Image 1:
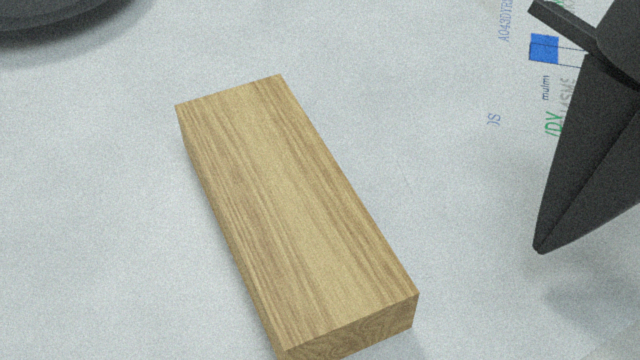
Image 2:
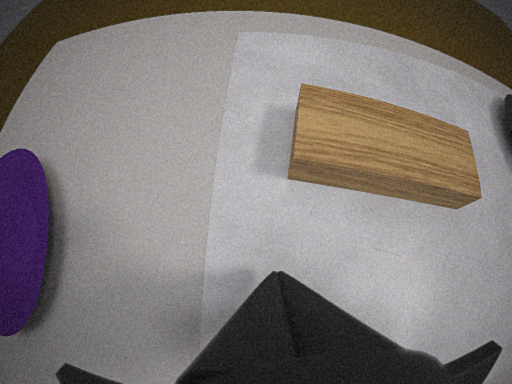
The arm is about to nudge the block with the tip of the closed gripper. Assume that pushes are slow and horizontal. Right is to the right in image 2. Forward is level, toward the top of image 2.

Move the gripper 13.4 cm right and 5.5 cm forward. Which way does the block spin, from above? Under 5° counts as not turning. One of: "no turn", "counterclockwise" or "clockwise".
counterclockwise
